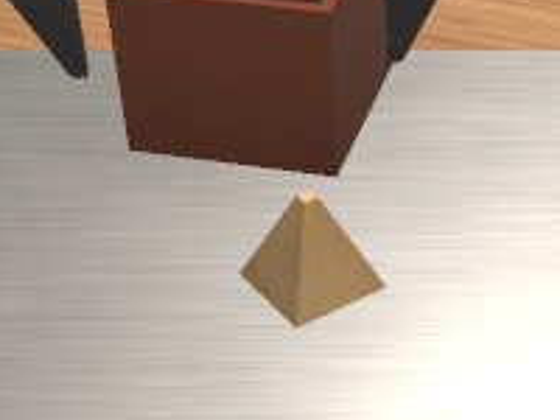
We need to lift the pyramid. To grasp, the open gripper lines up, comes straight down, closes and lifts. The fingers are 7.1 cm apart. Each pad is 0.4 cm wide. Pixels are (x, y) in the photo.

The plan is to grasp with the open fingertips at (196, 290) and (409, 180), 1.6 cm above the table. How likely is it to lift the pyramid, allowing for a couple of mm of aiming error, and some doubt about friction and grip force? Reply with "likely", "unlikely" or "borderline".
likely
